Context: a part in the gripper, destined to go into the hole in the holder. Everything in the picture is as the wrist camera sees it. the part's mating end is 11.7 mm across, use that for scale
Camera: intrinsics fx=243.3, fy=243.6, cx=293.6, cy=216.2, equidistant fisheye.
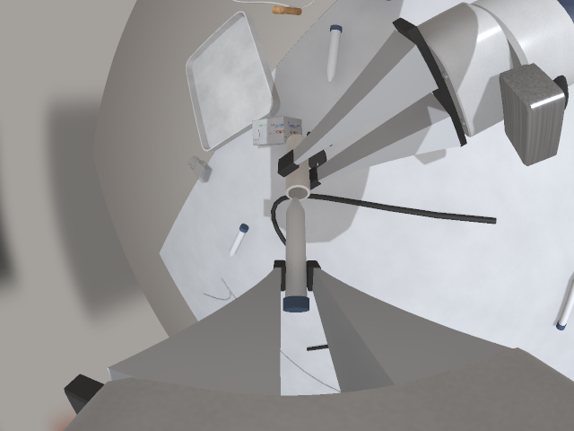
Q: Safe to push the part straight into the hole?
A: No. Shift the part 1.8 mm right and 4.2 mm closer to the camera. Then guide it straight in.

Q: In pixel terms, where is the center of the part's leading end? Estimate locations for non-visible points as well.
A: (295, 198)

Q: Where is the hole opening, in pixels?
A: (297, 193)

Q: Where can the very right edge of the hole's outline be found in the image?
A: (307, 193)

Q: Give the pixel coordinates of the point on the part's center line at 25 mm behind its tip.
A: (295, 231)

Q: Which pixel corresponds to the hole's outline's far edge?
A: (298, 199)

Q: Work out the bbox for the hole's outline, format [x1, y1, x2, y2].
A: [288, 187, 307, 199]

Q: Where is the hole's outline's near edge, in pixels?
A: (297, 187)

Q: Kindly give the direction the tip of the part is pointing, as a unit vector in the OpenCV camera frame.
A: [0.00, -0.84, 0.54]

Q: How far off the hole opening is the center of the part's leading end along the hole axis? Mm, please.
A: 0.6 mm

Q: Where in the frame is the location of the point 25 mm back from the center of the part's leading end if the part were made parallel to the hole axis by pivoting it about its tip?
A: (295, 231)
